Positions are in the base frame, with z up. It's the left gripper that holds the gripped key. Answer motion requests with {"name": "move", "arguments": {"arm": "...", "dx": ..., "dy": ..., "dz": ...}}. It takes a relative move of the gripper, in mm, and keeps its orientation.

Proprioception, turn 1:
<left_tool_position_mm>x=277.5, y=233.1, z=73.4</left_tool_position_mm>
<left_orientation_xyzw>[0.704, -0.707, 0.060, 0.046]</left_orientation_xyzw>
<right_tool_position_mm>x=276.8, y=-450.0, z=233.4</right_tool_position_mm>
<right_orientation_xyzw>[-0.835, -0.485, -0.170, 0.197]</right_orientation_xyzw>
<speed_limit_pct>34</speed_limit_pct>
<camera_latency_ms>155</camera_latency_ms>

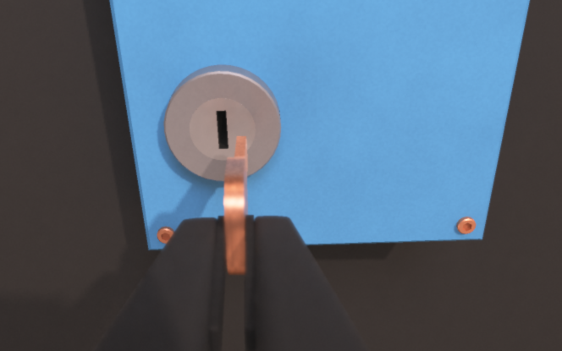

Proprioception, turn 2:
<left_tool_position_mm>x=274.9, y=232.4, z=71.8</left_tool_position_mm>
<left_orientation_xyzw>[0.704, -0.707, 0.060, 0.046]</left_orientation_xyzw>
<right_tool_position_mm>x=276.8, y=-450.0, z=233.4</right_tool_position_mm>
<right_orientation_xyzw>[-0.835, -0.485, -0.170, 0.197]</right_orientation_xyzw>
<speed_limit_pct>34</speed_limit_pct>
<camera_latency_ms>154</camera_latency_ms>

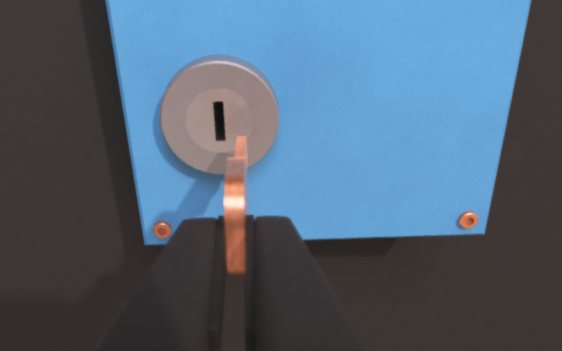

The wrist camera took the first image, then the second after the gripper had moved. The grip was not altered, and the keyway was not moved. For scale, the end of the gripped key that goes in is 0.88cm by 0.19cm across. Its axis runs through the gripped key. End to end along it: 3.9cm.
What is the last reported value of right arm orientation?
[-0.835, -0.485, -0.170, 0.197]
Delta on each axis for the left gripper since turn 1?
x=-2.6, y=-0.7, z=-1.6
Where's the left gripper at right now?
x=274.9, y=232.4, z=71.8
